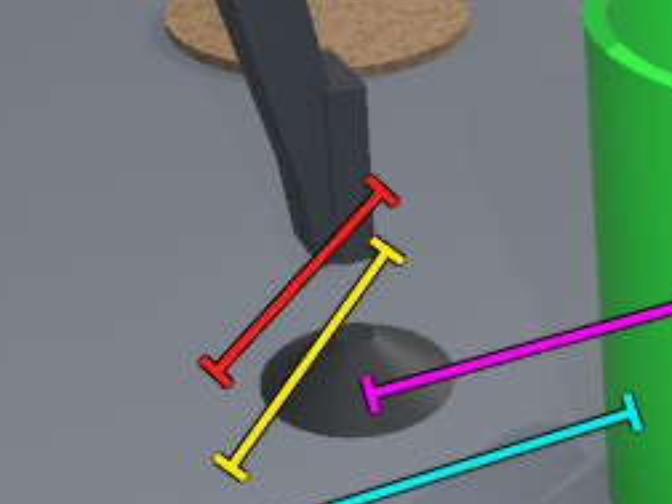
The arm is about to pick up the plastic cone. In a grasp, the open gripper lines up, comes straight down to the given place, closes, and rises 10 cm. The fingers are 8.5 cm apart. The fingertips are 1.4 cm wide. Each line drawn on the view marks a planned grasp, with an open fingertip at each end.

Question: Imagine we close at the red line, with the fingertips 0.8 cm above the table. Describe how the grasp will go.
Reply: The fingers miss it, and close on air.
